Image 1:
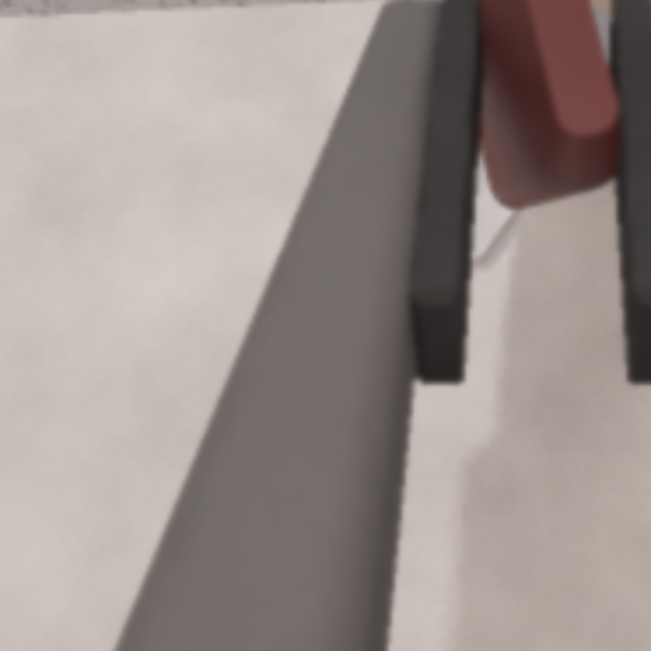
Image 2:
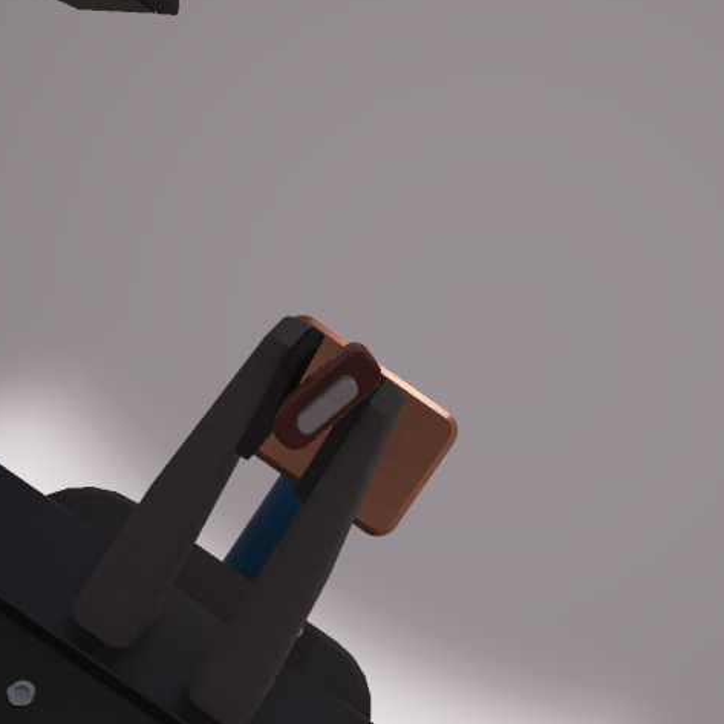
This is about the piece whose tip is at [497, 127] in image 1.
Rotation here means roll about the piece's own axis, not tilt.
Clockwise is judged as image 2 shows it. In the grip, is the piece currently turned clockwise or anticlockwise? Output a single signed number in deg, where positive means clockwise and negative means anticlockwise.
14

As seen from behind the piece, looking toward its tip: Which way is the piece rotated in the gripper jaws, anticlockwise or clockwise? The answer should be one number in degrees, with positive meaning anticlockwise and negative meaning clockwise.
14

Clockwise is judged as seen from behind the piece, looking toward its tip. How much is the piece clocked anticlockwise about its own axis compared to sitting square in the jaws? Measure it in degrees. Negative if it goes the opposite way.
14

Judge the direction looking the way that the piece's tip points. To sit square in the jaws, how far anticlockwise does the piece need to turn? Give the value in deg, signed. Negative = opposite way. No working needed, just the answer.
-14
